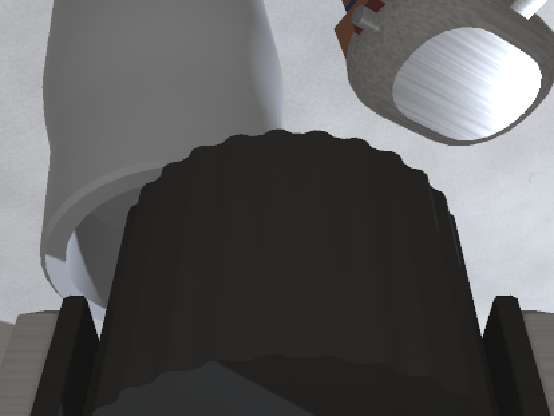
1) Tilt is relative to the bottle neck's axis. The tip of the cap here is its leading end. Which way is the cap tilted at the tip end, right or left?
Right
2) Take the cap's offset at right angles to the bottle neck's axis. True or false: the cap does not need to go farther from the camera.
False
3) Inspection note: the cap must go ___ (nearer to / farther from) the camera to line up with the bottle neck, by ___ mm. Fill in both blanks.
Farther from, 2 mm
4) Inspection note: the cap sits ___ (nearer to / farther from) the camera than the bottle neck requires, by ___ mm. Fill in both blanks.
Nearer to, 2 mm
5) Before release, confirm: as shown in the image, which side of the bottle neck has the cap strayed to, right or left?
Right
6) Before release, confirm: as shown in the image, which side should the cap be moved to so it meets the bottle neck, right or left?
Left
